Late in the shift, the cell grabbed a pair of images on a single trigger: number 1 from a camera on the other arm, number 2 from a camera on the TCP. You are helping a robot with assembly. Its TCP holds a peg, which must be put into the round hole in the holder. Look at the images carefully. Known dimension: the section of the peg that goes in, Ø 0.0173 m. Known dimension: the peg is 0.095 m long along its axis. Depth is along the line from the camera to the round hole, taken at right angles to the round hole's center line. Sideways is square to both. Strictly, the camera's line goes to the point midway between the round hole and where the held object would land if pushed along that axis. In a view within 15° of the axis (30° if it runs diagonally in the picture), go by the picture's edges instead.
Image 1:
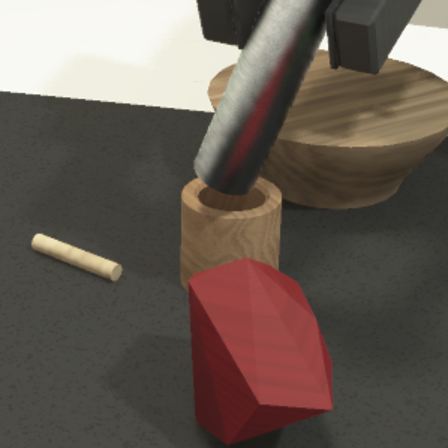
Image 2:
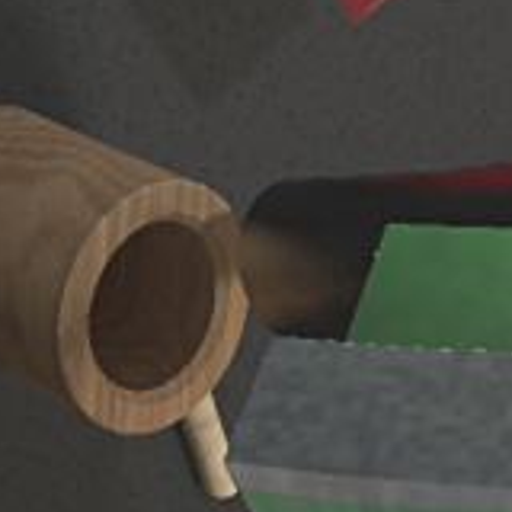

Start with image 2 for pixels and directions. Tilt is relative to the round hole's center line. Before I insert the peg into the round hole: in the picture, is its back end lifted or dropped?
Lifted
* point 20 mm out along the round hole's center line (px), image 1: (233, 128)
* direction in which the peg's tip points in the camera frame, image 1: [-0.32, 0.79, 0.52]
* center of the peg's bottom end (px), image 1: (224, 173)
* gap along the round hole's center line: 11.5 mm
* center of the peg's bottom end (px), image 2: (306, 262)
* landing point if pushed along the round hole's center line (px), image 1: (223, 212)

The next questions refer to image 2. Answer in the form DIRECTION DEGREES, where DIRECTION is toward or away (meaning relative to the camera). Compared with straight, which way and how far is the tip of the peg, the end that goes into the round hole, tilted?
away 17

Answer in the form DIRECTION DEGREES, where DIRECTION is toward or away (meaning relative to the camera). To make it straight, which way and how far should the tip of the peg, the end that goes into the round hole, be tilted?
toward 17

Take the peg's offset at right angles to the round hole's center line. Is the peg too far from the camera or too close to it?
Too far from the camera, by 3.9 mm.

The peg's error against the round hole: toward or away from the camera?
Away
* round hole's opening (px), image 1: (231, 193)
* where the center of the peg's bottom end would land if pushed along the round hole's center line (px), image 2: (219, 228)
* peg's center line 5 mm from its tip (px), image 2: (340, 262)
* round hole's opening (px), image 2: (162, 310)
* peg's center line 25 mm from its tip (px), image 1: (257, 100)

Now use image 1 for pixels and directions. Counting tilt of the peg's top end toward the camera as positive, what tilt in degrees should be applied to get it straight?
-11°

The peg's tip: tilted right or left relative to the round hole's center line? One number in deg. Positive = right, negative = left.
-18

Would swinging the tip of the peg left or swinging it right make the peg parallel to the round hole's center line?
right

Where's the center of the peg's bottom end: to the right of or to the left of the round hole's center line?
left

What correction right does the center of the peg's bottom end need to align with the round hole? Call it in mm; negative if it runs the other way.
+2.1
